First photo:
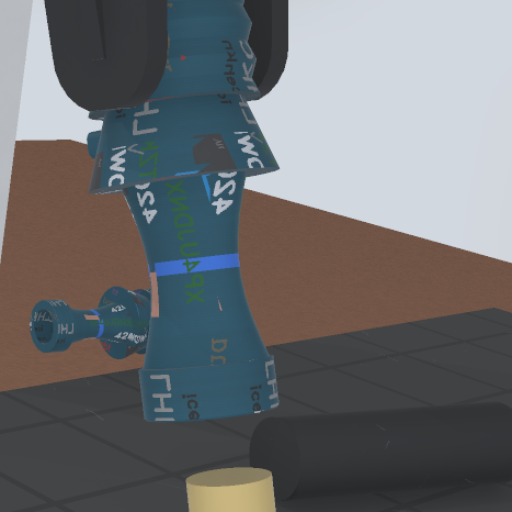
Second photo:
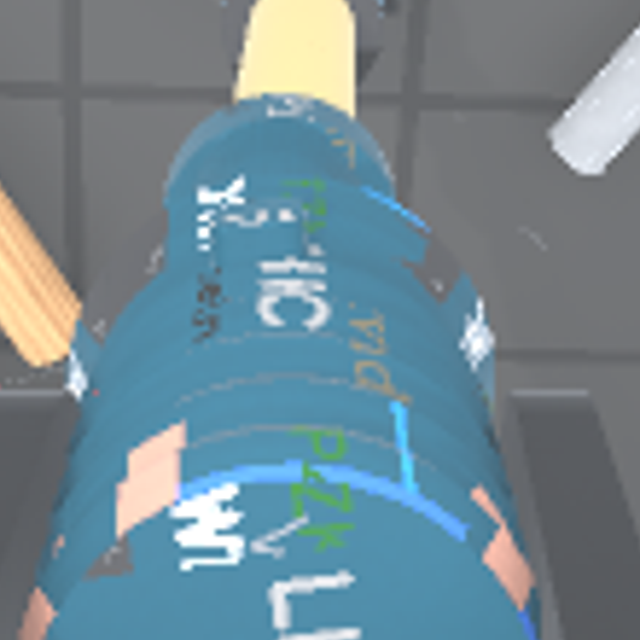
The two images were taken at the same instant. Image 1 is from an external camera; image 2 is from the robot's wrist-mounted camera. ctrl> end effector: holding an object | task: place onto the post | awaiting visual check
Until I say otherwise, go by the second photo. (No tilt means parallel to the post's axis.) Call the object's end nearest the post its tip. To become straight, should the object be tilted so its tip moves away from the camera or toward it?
It should be tilted so its tip moves toward the camera.
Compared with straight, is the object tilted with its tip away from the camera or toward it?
It's tilted with its tip away from the camera.
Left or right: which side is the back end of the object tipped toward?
Right
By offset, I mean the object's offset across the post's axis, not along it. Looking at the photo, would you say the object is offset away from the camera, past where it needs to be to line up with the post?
No
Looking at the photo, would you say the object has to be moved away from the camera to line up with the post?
Yes
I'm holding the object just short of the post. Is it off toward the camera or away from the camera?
It's off toward the camera.
